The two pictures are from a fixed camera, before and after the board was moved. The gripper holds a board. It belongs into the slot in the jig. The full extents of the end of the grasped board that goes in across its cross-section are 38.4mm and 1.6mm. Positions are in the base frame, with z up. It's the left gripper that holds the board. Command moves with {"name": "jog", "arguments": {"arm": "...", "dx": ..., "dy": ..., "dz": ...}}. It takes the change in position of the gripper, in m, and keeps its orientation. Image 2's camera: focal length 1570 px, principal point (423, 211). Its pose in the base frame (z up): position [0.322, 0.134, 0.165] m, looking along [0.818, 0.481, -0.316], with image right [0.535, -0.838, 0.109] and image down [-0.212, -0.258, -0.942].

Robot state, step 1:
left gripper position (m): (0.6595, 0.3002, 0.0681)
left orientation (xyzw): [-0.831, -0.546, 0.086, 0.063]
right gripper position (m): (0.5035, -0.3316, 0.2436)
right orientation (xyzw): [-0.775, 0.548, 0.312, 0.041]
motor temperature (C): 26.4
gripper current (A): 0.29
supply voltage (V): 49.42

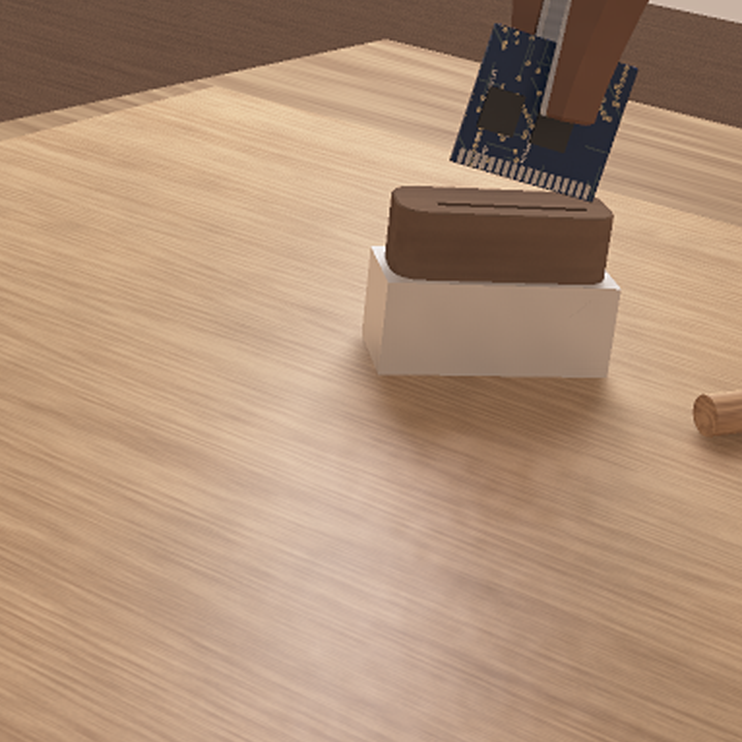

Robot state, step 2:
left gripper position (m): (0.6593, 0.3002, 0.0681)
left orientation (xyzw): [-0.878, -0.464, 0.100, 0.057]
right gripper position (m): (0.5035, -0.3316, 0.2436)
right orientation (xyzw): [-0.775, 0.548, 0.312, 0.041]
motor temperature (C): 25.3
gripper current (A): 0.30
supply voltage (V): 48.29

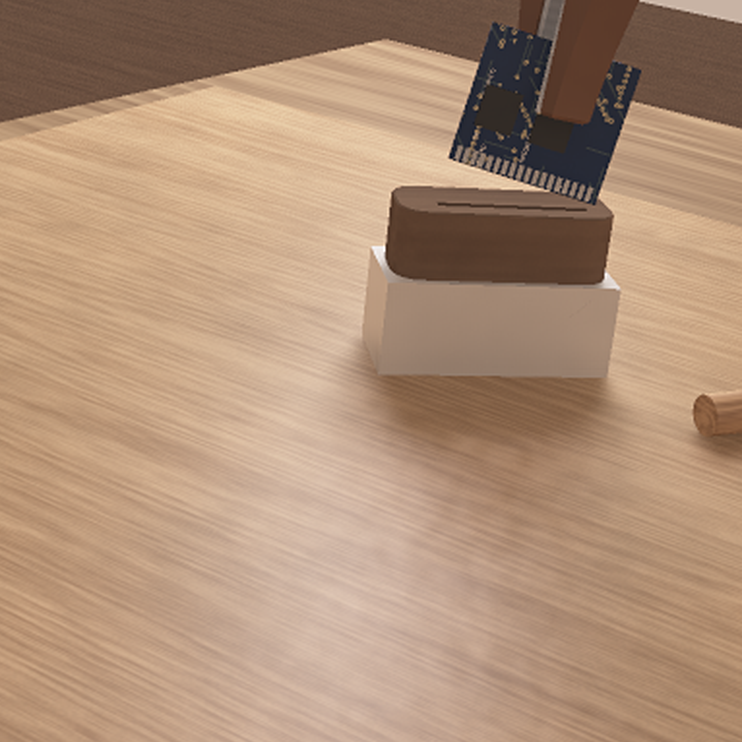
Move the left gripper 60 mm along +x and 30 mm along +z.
{"name": "jog", "arguments": {"arm": "left", "dx": 0.0600, "dy": 0.0000, "dz": 0.0300}}
